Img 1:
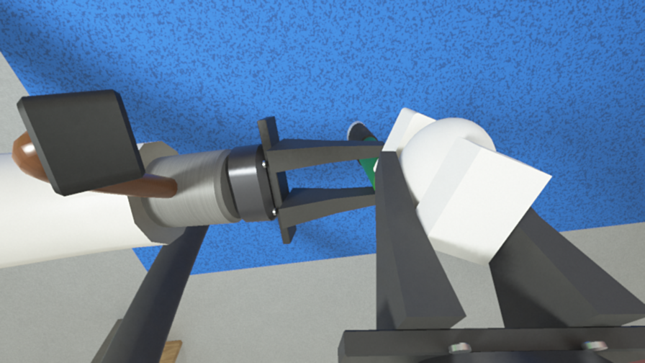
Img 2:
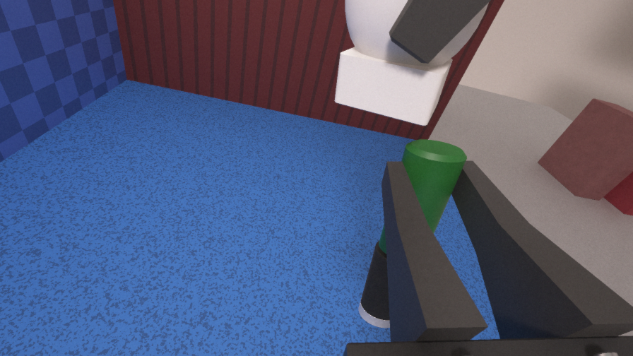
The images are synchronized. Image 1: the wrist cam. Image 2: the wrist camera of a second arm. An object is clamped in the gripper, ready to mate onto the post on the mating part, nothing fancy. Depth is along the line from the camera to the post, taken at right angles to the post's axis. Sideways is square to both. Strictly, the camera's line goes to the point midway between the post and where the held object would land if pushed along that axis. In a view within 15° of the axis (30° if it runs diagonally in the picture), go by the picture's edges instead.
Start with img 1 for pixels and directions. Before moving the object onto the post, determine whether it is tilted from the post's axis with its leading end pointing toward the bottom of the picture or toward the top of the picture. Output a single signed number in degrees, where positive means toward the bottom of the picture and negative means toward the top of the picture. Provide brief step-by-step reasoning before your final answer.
Leading end at [410, 148]
50 mm back along its center line: [452, 185]
If it were straight, that would be at [452, 182]
The difference has a component of 3.1 px toward the bottom of the picture
At about 2.5 px/mm, that's 3.1 / 2.5 = 1.2 mm
Its back end leans asin(1.2 / 50) = 1° that way, so its leading end points toward the top of the picture
So: -1

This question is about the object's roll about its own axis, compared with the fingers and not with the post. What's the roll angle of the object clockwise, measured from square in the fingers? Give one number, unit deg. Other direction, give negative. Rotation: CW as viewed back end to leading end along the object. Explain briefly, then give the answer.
Across its leading end, its midline runs from [394, 178] to [427, 116]
Square in the fingers, that would run from [405, 180] to [415, 113]
So it's rolled about 20° clockwise
So: 20

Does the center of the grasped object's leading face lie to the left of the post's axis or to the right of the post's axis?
right

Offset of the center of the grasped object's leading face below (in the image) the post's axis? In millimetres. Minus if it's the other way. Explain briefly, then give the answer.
Leading end at [410, 148], post at [387, 180]
Gap along the axis ≈ 14.7 mm
Pushed straight on, it lands at [402, 142]
Its miss has a component of 37.6 px toward the top of the picture
Scale that way ≈ 1.6 px/mm
Offset = 37.6 / 1.6 = 23.5 mm
So: -23.5

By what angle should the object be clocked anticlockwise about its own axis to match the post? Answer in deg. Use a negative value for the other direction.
13

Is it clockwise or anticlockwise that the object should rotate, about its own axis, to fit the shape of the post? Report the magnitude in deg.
13 degrees anticlockwise
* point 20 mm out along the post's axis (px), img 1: [396, 192]
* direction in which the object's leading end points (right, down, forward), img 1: [-0.04, -0.38, 0.92]
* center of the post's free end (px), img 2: [437, 147]
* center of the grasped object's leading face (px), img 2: [387, 103]
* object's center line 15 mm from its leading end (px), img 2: [395, 65]
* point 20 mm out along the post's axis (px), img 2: [453, 101]
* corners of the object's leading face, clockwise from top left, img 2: [332, 102], [357, 85], [437, 103], [426, 127]
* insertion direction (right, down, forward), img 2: [-0.05, 0.80, 0.59]
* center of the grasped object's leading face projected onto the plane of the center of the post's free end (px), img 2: [380, 134]
